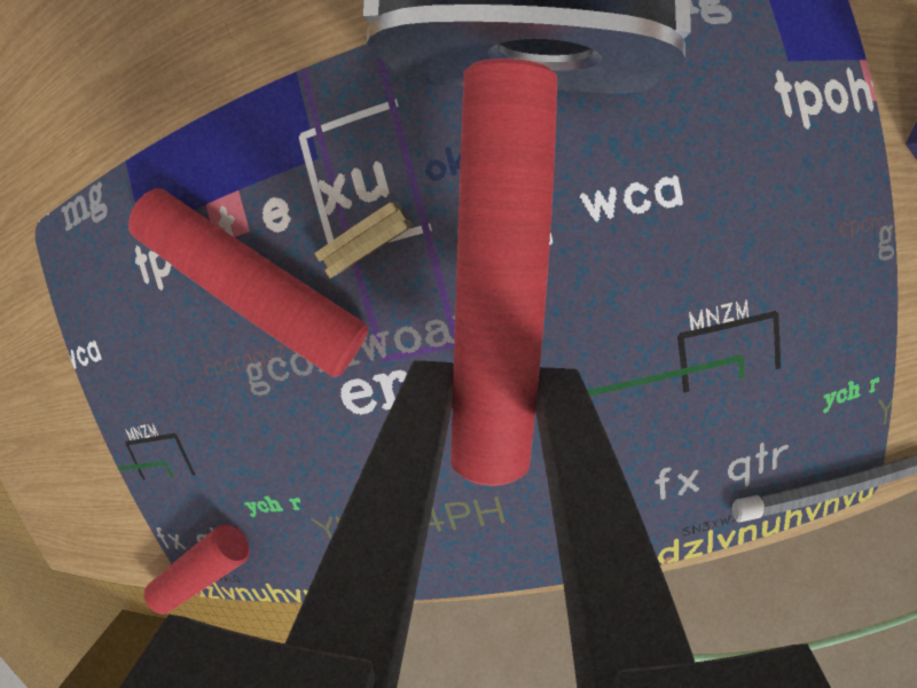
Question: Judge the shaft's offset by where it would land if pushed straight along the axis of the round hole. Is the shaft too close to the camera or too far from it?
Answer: Too close
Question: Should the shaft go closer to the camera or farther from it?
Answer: Farther
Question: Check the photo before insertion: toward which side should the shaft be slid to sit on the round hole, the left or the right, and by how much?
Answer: The right, 7.3 mm
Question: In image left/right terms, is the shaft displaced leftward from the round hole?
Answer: Yes
